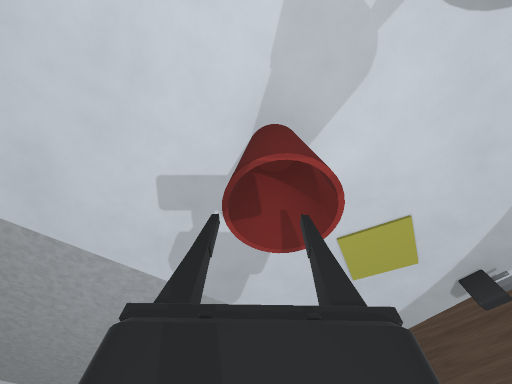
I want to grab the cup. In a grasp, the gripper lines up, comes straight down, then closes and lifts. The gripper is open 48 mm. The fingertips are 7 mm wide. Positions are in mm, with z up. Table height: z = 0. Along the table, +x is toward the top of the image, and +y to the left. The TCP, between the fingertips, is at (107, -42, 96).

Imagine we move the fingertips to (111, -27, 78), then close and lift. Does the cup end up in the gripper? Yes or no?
Yes

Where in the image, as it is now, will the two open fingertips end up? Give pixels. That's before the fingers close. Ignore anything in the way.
(200, 196) and (273, 196)

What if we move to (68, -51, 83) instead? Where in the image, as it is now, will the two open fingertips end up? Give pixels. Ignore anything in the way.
(238, 248) and (304, 249)

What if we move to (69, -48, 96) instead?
(232, 261) and (303, 262)

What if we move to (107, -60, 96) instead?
(249, 218) and (330, 219)

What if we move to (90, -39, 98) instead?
(215, 240) and (292, 241)

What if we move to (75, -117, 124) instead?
(348, 295) and (436, 296)

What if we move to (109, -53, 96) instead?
(237, 216) and (319, 217)

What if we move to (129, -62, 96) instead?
(251, 186) and (340, 187)

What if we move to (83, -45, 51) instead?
(233, 207) and (291, 207)
